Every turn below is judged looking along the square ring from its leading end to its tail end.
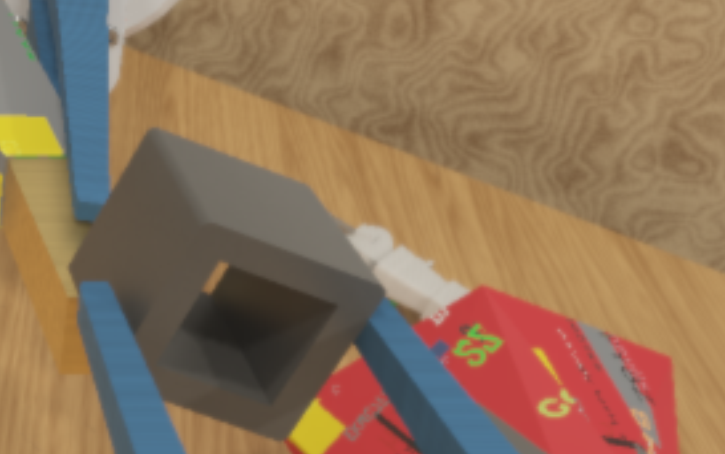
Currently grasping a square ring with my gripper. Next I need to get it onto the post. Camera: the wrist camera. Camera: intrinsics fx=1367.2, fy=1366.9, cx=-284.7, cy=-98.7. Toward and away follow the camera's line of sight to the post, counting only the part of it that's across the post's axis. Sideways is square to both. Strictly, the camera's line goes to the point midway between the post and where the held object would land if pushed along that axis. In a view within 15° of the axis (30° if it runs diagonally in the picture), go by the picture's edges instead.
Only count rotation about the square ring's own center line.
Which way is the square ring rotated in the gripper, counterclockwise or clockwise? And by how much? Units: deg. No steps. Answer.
counterclockwise, 23 deg

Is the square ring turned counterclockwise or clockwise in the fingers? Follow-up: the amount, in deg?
counterclockwise, 23 deg
